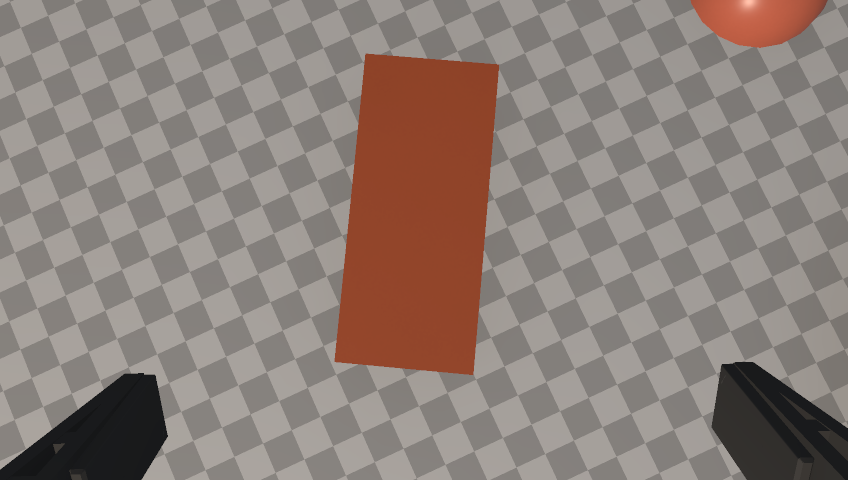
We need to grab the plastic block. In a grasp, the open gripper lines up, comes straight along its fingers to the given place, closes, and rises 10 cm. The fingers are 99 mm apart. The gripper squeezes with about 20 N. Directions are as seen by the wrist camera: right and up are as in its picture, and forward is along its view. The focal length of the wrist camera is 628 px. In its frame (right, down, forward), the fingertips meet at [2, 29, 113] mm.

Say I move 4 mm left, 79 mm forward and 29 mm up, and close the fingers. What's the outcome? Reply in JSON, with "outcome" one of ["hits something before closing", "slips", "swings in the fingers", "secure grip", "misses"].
{"outcome": "secure grip"}

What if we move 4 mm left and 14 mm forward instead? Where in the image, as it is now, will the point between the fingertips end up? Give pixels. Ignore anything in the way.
[417, 382]

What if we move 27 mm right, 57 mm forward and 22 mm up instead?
[533, 264]

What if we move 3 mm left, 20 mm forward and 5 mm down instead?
[422, 400]

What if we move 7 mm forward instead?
[436, 391]

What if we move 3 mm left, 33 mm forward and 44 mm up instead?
[422, 174]

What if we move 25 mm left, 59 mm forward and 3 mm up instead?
[340, 333]

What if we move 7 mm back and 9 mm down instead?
[438, 466]
